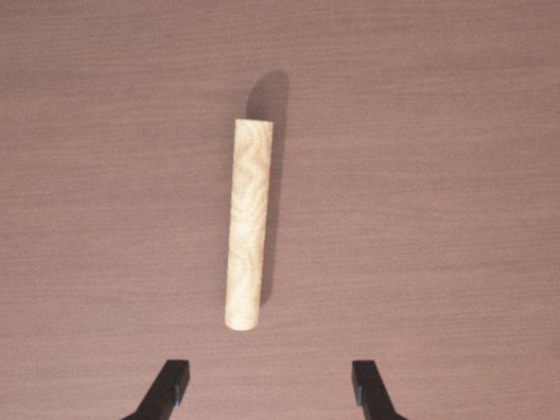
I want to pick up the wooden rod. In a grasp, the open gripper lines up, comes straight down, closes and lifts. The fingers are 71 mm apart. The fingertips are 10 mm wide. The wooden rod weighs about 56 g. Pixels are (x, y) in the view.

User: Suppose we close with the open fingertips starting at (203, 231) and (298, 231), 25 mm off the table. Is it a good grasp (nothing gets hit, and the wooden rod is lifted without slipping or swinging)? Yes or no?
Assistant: No
